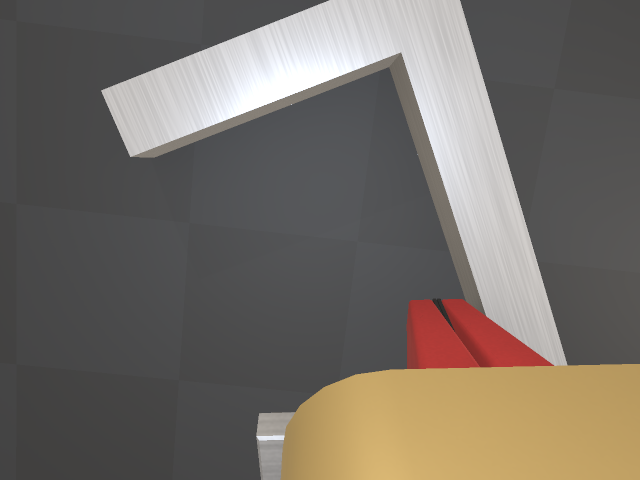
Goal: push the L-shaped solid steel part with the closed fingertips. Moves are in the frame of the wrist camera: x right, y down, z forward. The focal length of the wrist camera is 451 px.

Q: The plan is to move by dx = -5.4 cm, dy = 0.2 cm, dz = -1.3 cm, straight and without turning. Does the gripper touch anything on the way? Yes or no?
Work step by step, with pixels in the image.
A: Path of the gripper's tip: (434, 312) to (233, 326)
Height above the table: 0.9 cm to 2.1 cm
Nothing is in the way.
Answer: No
